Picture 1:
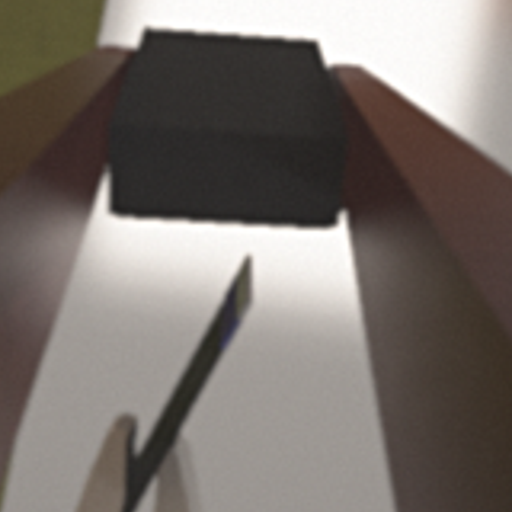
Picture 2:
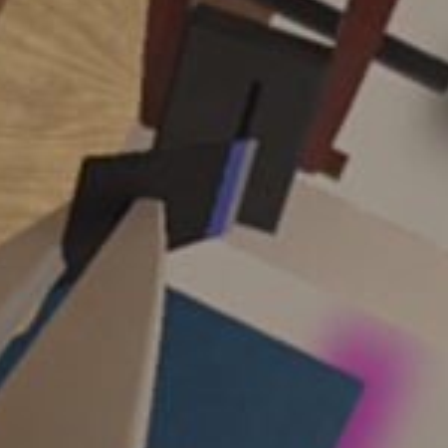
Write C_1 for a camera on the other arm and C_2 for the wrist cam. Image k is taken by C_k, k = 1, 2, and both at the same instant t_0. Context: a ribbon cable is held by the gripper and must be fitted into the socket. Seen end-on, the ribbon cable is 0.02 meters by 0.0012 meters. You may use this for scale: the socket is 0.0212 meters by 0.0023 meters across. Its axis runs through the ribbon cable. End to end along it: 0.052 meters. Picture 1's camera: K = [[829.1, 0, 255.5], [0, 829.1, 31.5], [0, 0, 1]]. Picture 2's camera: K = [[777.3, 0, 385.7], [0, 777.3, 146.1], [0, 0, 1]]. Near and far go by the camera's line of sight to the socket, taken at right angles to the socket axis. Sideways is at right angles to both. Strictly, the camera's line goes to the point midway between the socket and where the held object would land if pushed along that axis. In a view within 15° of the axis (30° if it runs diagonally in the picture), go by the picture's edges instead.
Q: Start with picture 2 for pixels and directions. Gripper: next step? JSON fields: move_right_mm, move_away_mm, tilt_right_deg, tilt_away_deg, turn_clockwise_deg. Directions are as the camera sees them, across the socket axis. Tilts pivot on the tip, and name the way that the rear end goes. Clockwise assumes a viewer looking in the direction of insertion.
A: {"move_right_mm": -4.6, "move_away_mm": -4.3, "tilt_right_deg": 24, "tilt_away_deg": 7, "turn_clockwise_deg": 4}
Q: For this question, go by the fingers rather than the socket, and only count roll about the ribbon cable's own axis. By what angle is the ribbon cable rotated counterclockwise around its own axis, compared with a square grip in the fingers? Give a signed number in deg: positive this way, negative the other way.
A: -18
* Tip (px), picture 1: (250, 275)
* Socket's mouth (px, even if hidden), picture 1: (237, 169)
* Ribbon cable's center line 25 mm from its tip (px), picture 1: (187, 388)
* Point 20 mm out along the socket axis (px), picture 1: (228, 271)
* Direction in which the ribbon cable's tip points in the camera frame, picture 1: [0.47, -0.88, -0.11]
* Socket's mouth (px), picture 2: (244, 123)
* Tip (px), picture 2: (241, 186)
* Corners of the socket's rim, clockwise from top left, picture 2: (252, 79), (262, 82), (237, 165), (227, 162)
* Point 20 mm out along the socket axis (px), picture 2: (230, 153)
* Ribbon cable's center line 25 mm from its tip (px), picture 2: (173, 201)
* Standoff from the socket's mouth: 23.6 mm
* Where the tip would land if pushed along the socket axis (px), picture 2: (256, 146)
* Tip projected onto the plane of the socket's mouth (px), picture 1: (260, 158)
